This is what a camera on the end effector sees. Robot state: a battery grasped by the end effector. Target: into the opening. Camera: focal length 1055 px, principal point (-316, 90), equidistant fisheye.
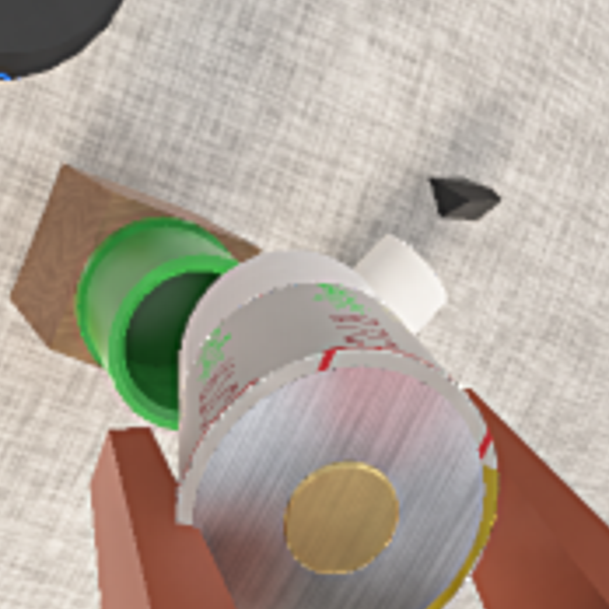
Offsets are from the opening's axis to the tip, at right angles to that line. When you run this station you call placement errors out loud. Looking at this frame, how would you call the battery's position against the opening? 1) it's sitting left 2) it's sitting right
1
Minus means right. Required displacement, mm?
-9 mm
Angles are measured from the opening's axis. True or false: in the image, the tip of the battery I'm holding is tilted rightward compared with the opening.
True
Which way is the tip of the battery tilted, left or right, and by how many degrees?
Right, 13 degrees
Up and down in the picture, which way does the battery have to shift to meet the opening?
Down
